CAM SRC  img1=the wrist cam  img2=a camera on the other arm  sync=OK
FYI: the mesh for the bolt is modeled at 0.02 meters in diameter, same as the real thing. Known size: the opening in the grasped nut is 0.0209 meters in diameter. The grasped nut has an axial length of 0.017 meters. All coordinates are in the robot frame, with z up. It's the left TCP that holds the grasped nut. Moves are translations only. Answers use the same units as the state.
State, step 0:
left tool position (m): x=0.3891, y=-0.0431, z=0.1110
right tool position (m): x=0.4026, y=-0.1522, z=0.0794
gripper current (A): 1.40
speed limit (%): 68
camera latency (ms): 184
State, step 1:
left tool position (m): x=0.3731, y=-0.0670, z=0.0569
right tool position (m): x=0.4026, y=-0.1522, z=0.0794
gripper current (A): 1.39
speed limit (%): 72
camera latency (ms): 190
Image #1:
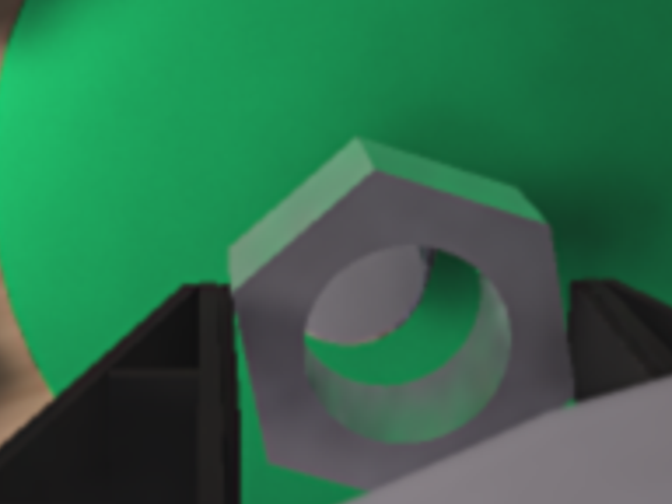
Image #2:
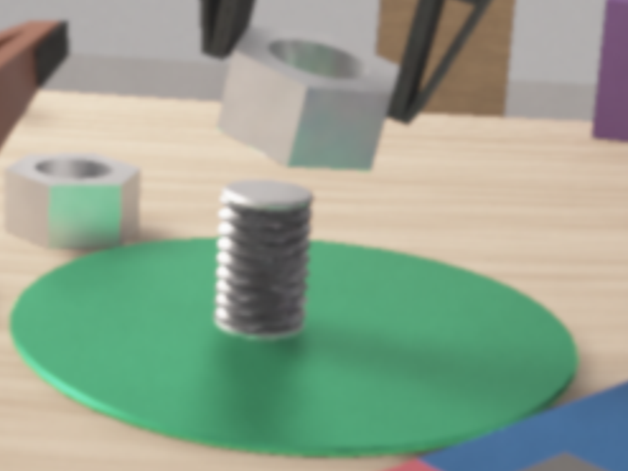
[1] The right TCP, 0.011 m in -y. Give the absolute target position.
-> x=0.4026, y=-0.1632, z=0.0794
